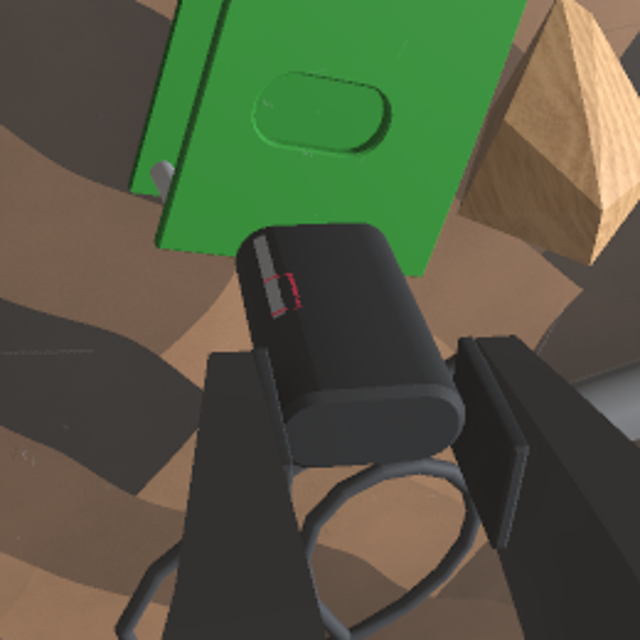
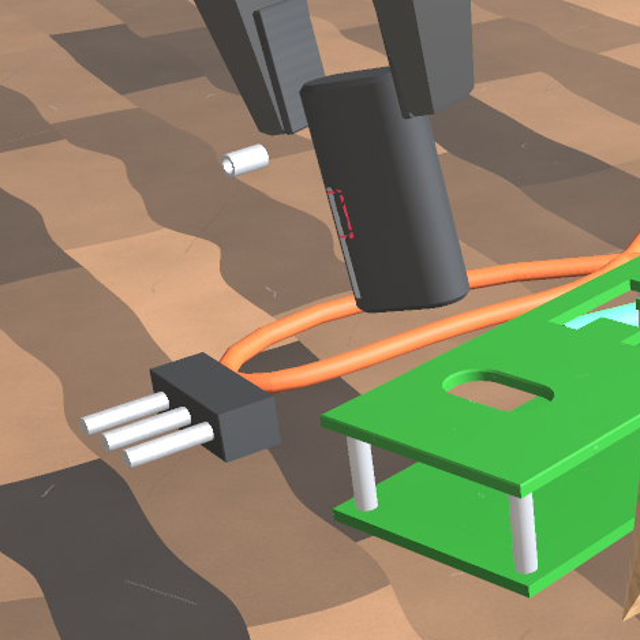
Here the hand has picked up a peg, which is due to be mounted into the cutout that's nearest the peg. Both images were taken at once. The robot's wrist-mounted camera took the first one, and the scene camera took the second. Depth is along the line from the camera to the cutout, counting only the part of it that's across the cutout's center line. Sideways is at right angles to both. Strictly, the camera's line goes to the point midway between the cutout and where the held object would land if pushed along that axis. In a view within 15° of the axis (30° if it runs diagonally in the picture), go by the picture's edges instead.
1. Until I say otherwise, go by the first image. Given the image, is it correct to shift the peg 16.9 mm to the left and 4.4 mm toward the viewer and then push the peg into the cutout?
Not yet. That move goes the wrong way. Tilt the peg's rear end 7.2° to the right and 8.6° away from the viewer, pivoting on its leading end. Twist it 15.8° clockwise, as seen from its rear end. Shift the peg 16.9 mm to the right and 4.4 mm toward the viewer. Then push it straight in.
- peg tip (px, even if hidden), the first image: (312, 255)
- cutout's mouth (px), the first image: (323, 116)
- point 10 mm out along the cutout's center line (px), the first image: (344, 138)
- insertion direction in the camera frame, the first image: [-0.22, -0.46, 0.86]
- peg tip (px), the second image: (414, 302)
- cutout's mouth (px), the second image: (497, 389)
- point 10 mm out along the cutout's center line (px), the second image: (494, 348)
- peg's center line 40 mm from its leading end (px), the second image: (367, 118)
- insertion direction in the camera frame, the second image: [0.05, 0.87, 0.50]
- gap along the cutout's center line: 25.2 mm
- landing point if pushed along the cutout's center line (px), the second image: (426, 408)
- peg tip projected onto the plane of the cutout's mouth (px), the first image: (265, 188)

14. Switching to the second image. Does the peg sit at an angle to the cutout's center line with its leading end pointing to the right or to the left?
right

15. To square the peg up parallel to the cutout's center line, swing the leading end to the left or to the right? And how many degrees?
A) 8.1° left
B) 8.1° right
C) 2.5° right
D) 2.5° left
A
